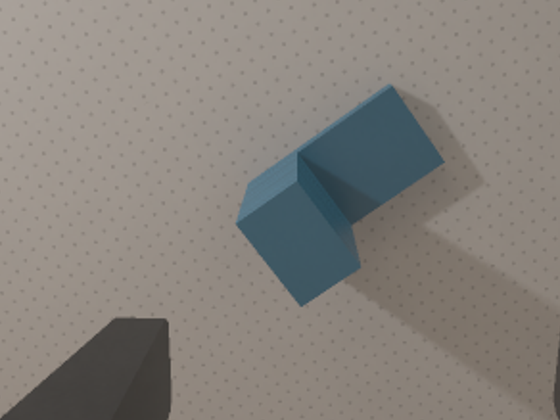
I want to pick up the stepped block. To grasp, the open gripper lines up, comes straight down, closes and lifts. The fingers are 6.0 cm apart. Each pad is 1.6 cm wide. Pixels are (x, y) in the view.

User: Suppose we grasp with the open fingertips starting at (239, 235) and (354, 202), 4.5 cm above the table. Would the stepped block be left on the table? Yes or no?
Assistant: No
